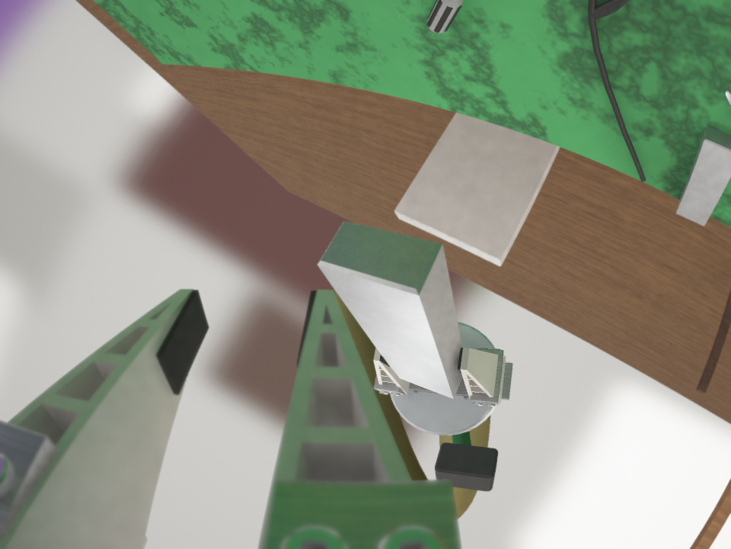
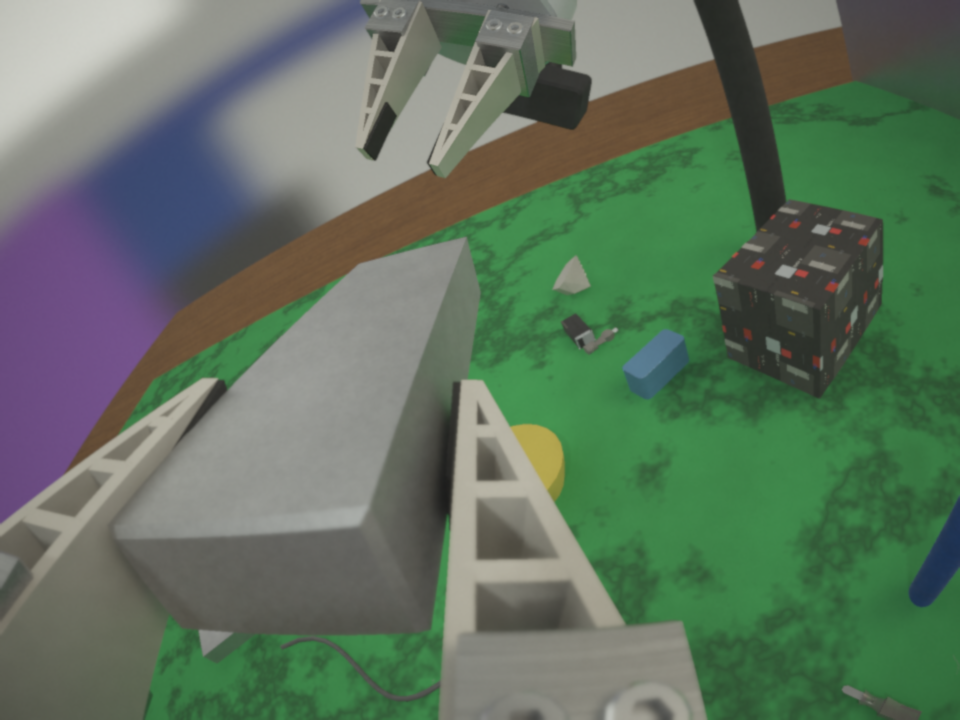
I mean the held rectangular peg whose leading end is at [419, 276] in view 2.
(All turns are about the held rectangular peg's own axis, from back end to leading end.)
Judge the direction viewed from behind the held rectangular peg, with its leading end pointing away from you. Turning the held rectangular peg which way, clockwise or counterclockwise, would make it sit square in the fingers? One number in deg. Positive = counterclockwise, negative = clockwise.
-14
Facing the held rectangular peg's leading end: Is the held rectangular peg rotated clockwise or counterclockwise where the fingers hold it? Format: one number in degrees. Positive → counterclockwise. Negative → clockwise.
-14
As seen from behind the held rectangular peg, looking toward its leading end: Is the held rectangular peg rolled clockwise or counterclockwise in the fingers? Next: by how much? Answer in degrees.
Counterclockwise, 14 degrees
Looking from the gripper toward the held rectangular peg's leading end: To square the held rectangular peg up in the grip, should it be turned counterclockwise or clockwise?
Clockwise
